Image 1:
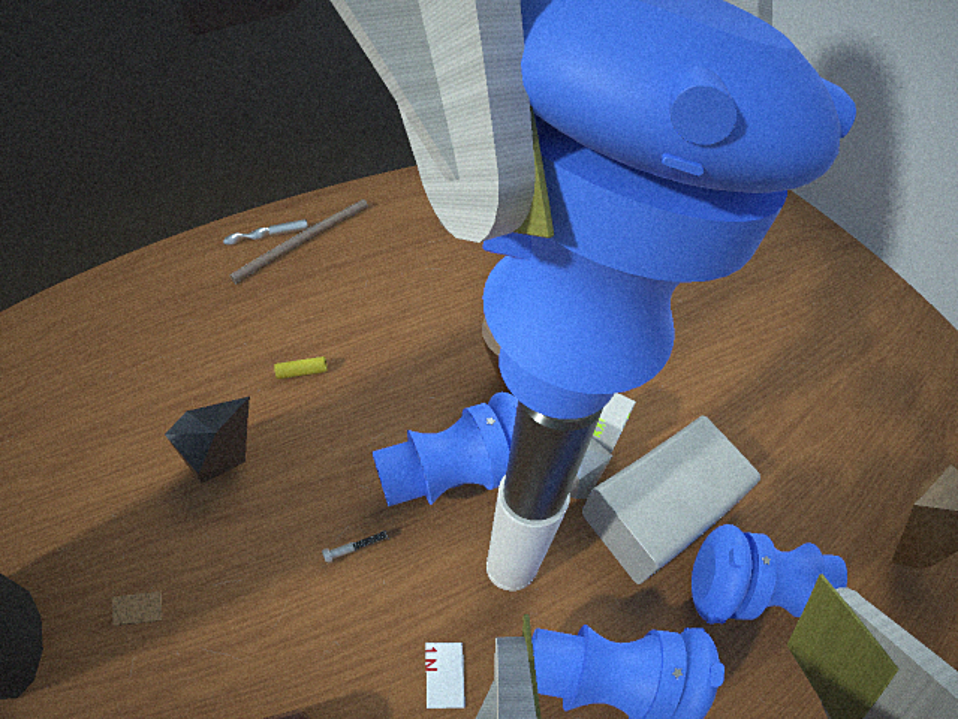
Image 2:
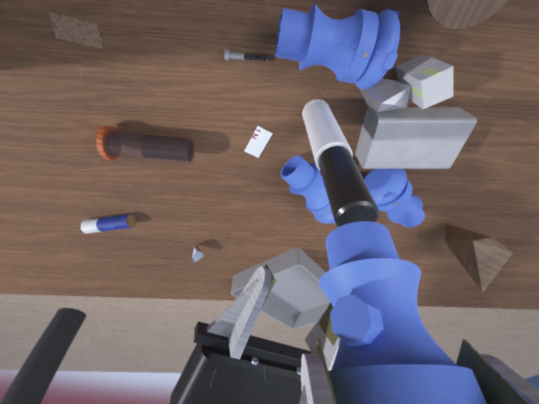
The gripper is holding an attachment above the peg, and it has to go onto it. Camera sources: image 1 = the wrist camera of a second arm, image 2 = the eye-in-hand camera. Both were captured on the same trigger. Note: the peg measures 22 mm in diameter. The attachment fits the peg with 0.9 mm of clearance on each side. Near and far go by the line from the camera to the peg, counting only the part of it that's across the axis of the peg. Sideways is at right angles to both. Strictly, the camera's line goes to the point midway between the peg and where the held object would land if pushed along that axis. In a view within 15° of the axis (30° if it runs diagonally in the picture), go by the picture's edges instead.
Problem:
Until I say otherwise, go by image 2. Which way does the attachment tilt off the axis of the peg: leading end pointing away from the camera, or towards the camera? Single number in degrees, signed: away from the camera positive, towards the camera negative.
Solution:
-7

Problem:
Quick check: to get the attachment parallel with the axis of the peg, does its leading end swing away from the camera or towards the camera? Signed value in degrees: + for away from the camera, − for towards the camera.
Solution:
7

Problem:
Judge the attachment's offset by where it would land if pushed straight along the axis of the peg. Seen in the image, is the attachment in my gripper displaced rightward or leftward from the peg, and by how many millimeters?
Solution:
Leftward, 3.5 mm

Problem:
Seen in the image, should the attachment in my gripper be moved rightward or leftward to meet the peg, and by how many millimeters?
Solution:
Rightward, 3.5 mm

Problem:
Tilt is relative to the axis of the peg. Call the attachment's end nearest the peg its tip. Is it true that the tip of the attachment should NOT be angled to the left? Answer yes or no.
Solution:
no

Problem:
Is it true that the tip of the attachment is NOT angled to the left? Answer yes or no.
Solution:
yes
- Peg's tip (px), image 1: (563, 391)
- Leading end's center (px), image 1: (559, 364)
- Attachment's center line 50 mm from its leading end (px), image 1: (628, 183)
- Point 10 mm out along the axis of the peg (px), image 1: (570, 364)
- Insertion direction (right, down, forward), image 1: [-0.03, 0.66, 0.75]
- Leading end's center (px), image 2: (356, 238)
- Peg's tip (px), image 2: (357, 219)
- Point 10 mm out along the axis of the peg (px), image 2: (363, 234)
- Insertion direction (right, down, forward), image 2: [0.00, -0.66, 0.75]
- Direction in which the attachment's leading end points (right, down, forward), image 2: [0.02, -0.75, 0.66]
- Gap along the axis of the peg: 12.4 mm
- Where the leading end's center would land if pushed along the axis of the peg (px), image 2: (349, 219)
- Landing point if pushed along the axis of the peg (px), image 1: (551, 397)
